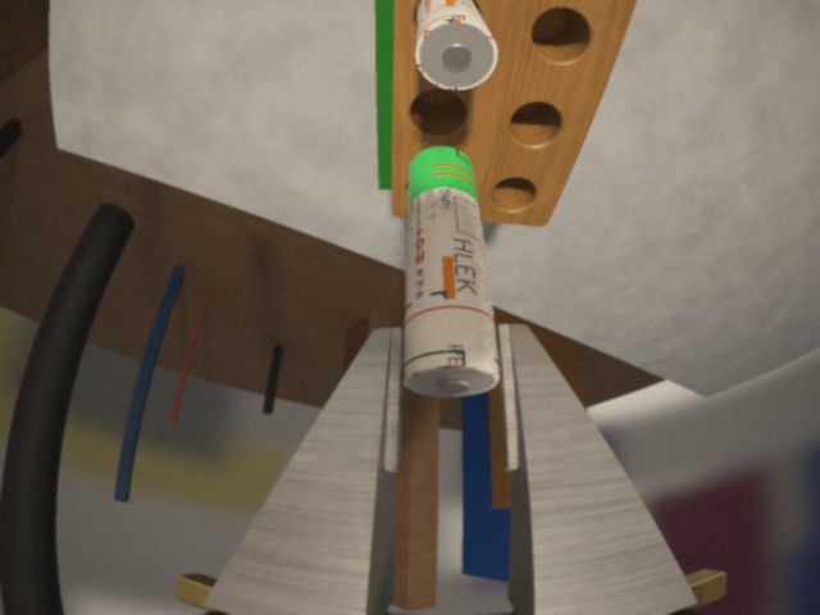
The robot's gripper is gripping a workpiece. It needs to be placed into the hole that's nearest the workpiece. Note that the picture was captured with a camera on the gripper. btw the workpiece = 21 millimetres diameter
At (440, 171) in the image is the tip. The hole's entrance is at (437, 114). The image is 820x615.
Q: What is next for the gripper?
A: It's lined up and straight, so slide it straight in.
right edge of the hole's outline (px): (465, 113)
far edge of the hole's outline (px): (439, 136)
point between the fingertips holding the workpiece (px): (450, 331)
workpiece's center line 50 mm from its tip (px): (448, 304)
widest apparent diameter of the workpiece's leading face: 64 px
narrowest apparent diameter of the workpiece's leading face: 49 px
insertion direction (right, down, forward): [0.02, -0.87, 0.50]
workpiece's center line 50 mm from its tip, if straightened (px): (446, 304)
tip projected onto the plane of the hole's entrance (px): (437, 114)
